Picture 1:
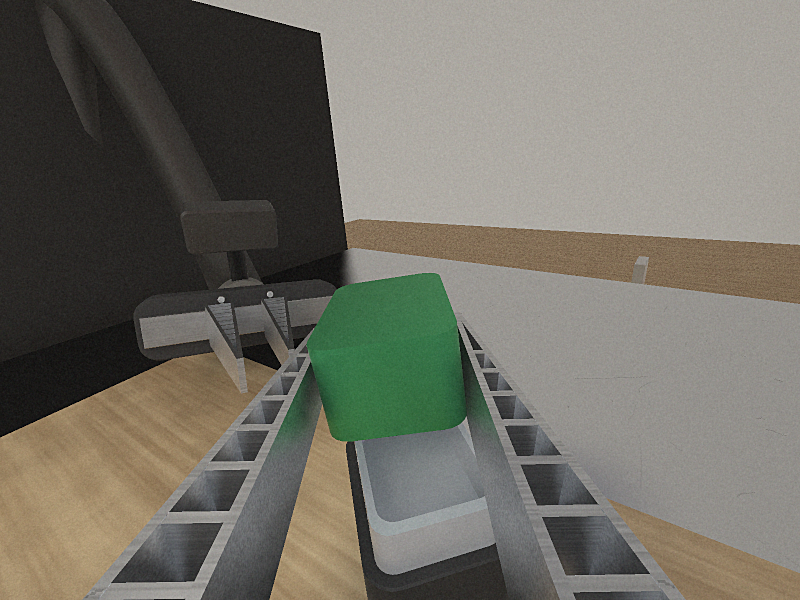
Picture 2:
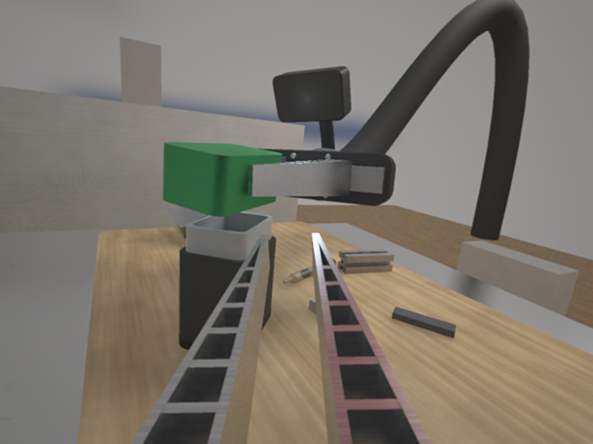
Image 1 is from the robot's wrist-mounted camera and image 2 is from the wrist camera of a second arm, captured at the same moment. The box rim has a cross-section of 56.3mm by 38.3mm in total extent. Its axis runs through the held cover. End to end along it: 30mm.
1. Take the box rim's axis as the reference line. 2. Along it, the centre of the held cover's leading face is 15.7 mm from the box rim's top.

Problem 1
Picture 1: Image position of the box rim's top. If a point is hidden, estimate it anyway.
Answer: (414, 445)
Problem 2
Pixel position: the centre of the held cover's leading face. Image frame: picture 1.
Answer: (398, 379)
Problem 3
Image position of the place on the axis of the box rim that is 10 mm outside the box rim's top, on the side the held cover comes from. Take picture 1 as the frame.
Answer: (413, 421)
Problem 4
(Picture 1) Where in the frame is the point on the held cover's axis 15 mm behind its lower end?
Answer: (391, 342)
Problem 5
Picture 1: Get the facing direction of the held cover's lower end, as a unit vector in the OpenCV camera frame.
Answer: [0.16, 0.93, 0.33]
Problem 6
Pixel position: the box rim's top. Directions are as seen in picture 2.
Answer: (233, 220)
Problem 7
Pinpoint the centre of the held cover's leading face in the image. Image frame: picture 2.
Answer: (224, 199)
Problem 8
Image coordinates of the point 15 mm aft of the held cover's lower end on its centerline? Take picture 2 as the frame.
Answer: (226, 174)
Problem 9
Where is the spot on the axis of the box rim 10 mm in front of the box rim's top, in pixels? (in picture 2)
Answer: (234, 205)
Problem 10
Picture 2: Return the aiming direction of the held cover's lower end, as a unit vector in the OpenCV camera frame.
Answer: [-0.15, 0.94, 0.30]
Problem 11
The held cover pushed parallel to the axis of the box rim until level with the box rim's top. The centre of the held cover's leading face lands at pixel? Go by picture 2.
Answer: (223, 225)
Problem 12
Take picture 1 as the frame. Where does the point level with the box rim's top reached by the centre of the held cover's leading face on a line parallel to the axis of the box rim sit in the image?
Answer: (401, 414)
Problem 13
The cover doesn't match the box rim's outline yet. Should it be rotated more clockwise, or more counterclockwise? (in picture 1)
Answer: It should be rotated more counterclockwise.
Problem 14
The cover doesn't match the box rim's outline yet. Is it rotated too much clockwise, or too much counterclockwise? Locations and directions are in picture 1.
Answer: It's rotated too much clockwise.
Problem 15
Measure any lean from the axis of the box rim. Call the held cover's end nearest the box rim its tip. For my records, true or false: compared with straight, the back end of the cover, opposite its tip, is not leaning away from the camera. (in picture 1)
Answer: False
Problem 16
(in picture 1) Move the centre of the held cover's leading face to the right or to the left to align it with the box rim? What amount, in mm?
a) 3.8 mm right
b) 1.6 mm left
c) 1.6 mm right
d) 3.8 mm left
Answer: a
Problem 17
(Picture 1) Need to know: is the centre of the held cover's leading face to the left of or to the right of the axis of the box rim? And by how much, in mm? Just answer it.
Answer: 3.8 mm left
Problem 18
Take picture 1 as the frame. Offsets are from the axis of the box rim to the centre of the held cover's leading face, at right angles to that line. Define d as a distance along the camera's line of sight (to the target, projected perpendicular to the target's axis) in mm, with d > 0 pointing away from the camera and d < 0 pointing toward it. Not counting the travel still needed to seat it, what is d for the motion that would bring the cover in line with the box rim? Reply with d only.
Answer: -15.8
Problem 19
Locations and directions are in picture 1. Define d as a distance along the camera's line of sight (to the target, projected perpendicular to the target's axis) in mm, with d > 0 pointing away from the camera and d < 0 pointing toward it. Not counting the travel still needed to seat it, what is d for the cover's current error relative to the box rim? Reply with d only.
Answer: 15.8
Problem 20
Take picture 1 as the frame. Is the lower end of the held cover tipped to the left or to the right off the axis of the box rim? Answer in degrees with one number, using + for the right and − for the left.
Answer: 5
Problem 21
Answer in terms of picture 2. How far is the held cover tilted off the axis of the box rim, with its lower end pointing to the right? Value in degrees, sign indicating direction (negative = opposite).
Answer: -2
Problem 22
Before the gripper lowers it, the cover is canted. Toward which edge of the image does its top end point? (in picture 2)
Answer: Right
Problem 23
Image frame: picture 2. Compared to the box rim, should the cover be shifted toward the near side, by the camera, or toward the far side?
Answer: Toward the far side, 15.1 mm.
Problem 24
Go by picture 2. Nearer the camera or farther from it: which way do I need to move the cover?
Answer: Farther from it.
